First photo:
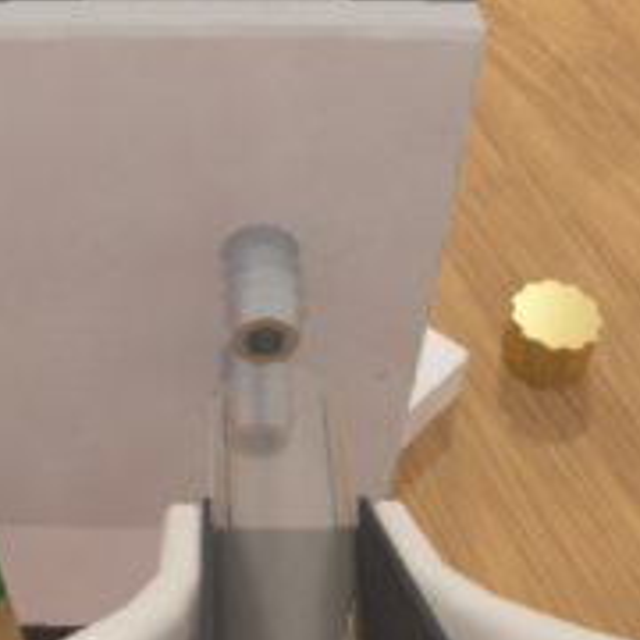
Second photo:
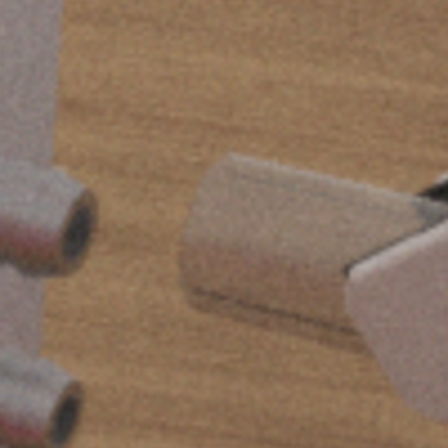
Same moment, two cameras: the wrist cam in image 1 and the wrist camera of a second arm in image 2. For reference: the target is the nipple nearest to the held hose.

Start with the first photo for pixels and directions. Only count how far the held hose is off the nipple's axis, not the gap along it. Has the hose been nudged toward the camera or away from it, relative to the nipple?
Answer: Toward it
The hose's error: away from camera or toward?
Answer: Toward the camera.
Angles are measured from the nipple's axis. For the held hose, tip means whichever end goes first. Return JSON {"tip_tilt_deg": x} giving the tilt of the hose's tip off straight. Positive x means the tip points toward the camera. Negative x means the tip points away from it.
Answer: {"tip_tilt_deg": -2.7}
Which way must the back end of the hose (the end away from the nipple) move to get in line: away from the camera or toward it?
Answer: Away from the camera
